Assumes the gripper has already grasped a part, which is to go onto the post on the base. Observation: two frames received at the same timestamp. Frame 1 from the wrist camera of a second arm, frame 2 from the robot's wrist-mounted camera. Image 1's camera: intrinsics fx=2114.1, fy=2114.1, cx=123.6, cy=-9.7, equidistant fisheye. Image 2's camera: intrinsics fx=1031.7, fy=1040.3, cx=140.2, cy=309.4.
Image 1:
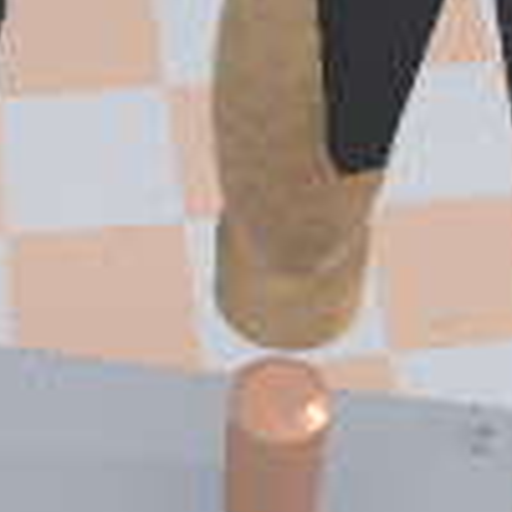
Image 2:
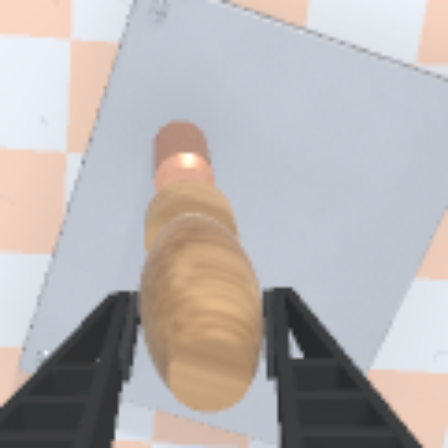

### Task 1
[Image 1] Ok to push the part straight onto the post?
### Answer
Yes. It's lined up and straight, so slide it straight on.
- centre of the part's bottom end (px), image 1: [288, 290]
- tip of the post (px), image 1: [280, 390]
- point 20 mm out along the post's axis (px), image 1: [289, 291]
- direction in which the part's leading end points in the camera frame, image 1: [0.01, 0.68, 0.73]
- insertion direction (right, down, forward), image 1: [0.01, 0.68, 0.73]
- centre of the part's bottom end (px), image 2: [189, 222]
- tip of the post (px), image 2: [184, 185]
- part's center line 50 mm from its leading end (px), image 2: [206, 351]
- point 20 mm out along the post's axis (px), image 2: [189, 221]
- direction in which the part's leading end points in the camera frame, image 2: [-0.01, -0.43, 0.90]
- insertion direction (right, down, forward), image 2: [0.00, -0.43, 0.90]
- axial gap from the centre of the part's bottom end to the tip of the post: 20.2 mm
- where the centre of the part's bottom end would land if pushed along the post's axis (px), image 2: [184, 186]
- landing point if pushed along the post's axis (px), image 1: [279, 390]
